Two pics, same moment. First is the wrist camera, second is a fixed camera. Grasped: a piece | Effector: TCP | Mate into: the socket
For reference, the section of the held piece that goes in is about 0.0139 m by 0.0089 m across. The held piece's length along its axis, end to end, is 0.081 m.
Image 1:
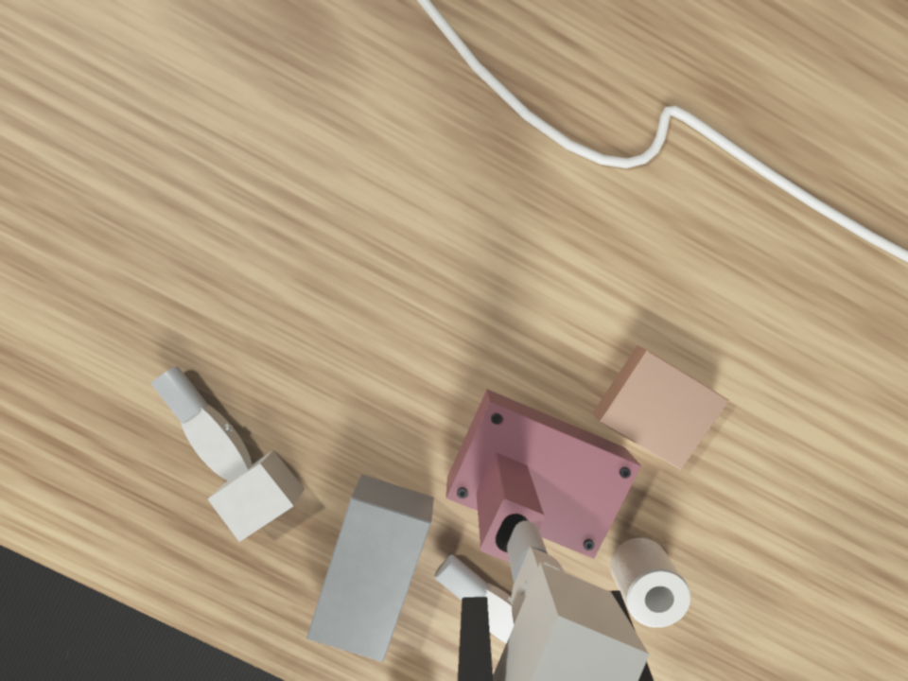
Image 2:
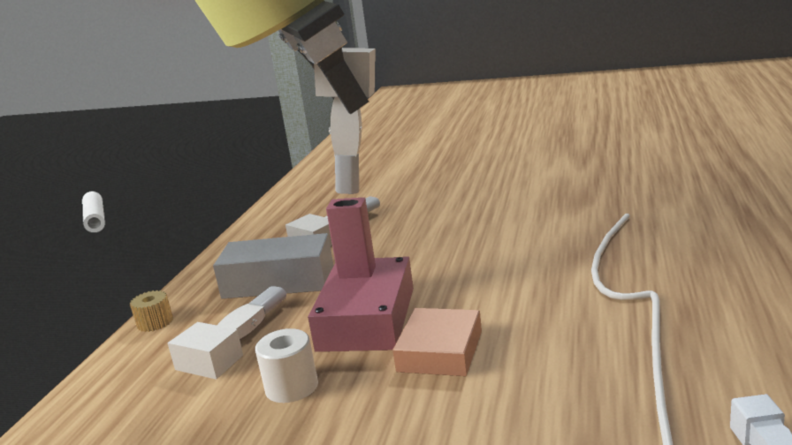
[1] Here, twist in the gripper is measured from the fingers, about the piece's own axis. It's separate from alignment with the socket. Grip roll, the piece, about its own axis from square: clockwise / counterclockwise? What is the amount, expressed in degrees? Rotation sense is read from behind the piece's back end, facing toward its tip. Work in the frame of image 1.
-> Clockwise, 26°
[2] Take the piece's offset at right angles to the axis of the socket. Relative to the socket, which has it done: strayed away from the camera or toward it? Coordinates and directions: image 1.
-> toward
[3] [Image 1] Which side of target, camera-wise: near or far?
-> Near.
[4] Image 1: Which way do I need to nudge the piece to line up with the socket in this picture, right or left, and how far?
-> Left, 3.1 mm
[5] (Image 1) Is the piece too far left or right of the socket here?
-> right
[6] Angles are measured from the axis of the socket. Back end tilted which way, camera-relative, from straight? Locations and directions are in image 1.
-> Toward the camera.
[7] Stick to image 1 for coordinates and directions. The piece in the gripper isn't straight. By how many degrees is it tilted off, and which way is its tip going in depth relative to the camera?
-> 8°, tip away from the camera
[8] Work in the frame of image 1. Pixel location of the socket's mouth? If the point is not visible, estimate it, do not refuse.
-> [512, 533]
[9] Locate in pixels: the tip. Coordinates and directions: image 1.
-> [523, 540]
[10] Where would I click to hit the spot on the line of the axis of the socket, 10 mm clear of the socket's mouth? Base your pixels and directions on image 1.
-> [515, 548]
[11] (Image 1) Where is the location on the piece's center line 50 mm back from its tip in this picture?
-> [545, 620]
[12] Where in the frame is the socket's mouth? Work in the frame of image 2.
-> [345, 203]
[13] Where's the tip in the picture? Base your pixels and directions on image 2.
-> [347, 191]
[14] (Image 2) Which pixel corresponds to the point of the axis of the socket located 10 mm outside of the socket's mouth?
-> [343, 187]
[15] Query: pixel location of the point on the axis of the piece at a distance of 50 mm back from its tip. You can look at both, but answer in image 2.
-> [345, 106]
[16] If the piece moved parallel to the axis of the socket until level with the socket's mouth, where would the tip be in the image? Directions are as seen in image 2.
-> [349, 204]
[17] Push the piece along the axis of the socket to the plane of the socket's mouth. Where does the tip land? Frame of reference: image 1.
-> [520, 528]
